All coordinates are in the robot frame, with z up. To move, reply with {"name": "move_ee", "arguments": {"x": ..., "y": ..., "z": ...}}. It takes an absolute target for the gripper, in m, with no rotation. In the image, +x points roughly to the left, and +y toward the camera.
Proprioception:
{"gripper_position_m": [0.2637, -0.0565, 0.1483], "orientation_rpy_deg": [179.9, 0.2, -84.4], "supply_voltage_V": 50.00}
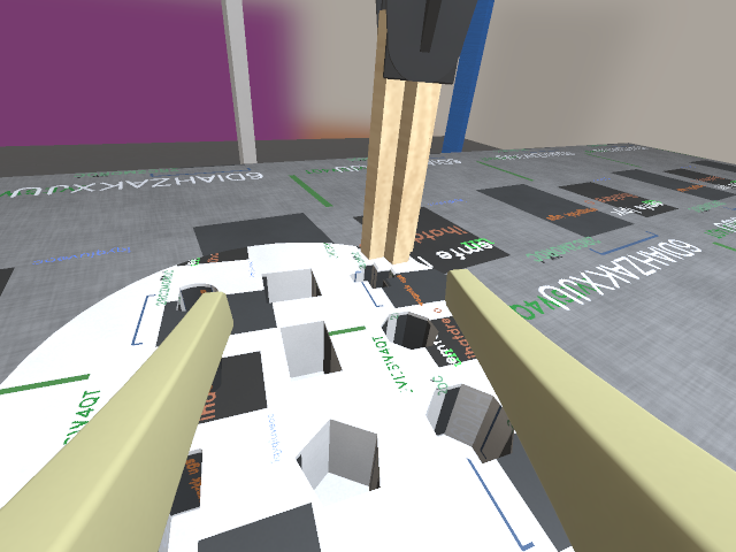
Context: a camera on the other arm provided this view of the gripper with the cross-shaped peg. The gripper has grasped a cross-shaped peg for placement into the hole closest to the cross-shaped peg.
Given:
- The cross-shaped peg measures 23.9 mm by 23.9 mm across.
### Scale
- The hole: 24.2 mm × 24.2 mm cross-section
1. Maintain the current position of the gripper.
{"name": "move_ee", "arguments": {"x": 0.2637, "y": -0.0565, "z": 0.1483}}
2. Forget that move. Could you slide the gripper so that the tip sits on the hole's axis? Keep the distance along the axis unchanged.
{"name": "move_ee", "arguments": {"x": 0.2686, "y": -0.0704, "z": 0.1483}}
